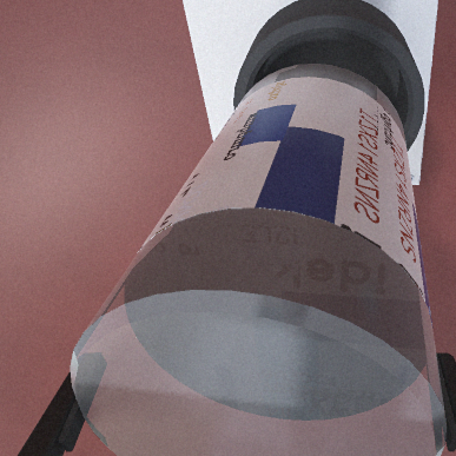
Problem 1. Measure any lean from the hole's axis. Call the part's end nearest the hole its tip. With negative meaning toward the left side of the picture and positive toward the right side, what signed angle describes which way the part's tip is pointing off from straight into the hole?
+4.7°
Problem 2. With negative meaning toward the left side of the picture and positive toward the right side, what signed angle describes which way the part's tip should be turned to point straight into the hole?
-4.7°
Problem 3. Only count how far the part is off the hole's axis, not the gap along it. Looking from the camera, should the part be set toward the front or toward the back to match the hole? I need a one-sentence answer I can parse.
It should be set toward the front.
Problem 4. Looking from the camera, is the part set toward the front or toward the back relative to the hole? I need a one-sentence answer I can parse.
It is set toward the back.
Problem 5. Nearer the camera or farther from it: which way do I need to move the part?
Nearer the camera.
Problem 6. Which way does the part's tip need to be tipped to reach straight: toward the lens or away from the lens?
Toward the lens, by 3.3°.
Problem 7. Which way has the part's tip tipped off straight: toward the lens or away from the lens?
Away from the lens, by 3.3°.
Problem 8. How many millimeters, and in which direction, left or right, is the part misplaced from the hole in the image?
4.0 mm, left
